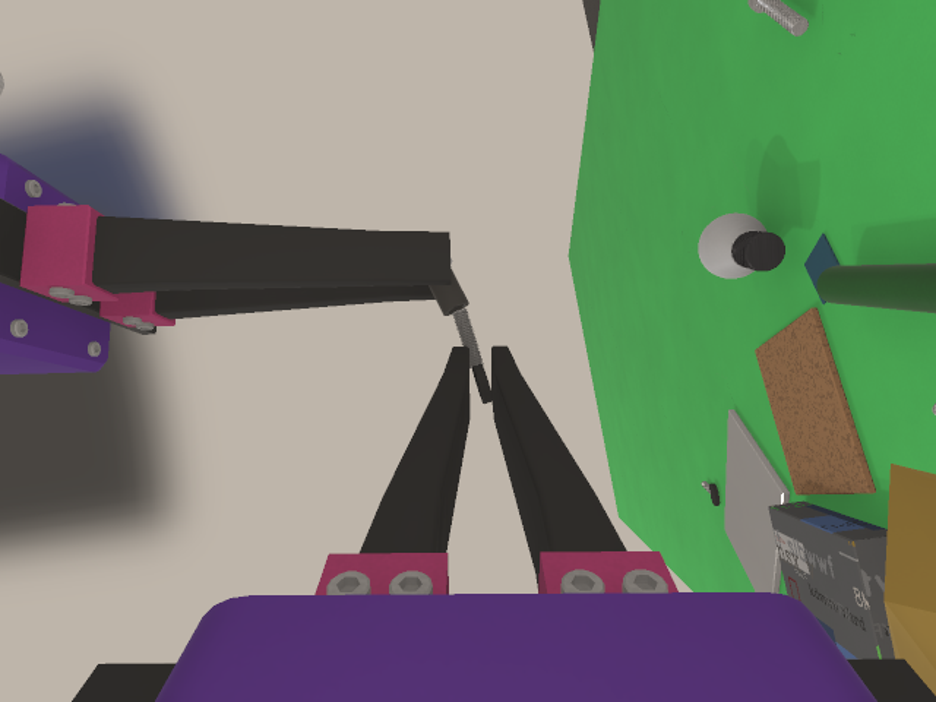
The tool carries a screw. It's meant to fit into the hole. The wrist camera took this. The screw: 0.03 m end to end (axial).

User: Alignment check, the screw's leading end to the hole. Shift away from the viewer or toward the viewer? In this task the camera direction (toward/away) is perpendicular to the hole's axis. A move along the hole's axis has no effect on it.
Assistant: away
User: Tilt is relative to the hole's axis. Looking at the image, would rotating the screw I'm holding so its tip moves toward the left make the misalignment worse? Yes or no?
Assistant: No
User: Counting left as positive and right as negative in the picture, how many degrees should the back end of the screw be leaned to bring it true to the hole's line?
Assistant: -10°
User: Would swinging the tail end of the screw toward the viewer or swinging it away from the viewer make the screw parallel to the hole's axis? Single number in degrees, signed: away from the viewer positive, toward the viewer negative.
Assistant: -3
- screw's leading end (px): [459, 311]
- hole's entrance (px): [456, 309]
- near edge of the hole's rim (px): [455, 307]
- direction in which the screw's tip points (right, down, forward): [-0.30, -0.95, 0.10]
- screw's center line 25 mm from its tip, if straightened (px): [496, 382]
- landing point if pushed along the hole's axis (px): [457, 306]
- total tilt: 10 degrees
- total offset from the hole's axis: 3.2 mm
